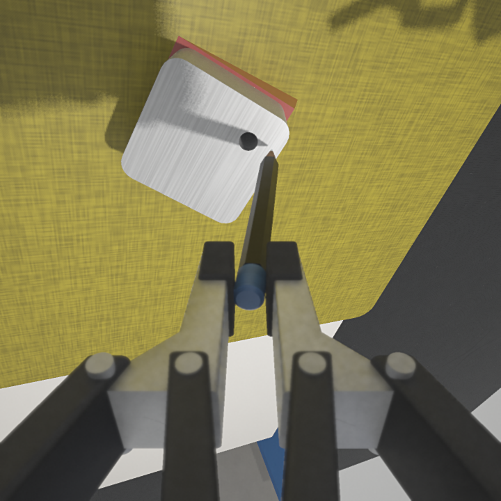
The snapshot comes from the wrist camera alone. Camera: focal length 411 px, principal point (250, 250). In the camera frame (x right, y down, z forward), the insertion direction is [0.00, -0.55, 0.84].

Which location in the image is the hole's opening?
(248, 141)
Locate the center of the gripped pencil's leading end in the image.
(271, 149)
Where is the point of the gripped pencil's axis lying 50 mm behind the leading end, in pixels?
(264, 194)
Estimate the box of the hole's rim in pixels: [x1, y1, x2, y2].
[238, 132, 257, 150]
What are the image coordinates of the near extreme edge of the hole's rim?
(247, 132)
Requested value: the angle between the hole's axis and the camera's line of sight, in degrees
18°
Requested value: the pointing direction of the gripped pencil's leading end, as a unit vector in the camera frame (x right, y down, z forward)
[0.10, -0.54, 0.84]
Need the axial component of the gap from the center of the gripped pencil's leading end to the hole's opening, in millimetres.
4.2 mm
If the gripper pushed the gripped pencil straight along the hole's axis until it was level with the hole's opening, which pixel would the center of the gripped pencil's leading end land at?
(271, 146)
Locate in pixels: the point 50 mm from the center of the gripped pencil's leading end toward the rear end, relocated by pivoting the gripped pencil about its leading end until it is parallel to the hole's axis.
(277, 195)
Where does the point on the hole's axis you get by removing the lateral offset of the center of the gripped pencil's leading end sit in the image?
(248, 144)
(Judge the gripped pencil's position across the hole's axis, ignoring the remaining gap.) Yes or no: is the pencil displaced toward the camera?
No
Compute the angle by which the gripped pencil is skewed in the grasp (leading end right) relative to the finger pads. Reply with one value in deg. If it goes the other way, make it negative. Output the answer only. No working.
5
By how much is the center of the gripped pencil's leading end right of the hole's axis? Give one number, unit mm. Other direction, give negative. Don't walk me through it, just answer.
10.9
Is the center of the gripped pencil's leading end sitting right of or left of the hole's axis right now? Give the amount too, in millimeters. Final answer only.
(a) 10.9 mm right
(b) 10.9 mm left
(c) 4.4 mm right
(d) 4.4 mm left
a
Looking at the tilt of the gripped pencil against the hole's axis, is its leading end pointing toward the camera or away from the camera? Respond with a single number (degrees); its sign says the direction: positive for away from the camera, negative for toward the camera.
1
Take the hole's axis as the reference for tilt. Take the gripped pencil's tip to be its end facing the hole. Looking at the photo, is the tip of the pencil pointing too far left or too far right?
It's pointing too far right.
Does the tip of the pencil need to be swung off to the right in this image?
No.
